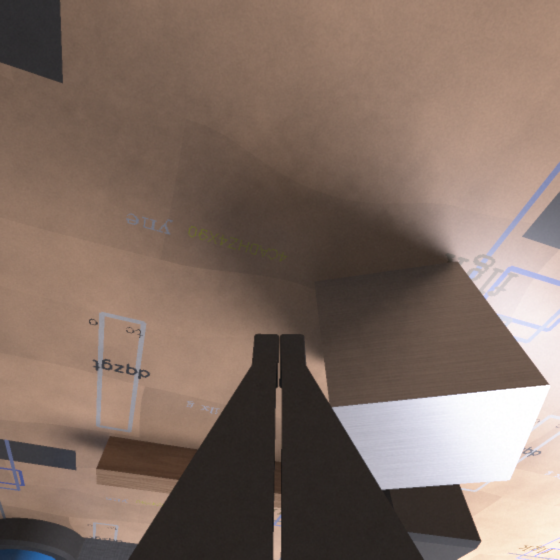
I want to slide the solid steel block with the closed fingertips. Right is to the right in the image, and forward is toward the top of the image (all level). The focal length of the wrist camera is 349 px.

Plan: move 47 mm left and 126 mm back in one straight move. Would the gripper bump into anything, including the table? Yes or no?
No

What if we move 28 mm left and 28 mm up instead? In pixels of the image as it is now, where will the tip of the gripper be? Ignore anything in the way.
[167, 422]

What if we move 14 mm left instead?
[234, 342]
